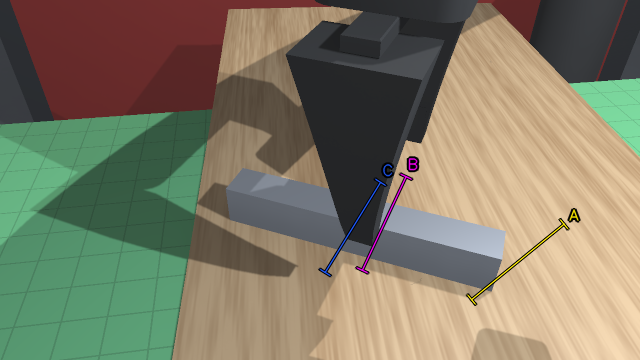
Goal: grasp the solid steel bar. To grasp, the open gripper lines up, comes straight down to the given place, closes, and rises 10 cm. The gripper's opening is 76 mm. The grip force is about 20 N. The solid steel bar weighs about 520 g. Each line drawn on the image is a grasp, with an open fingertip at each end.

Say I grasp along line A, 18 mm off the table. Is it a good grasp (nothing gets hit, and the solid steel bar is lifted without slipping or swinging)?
No
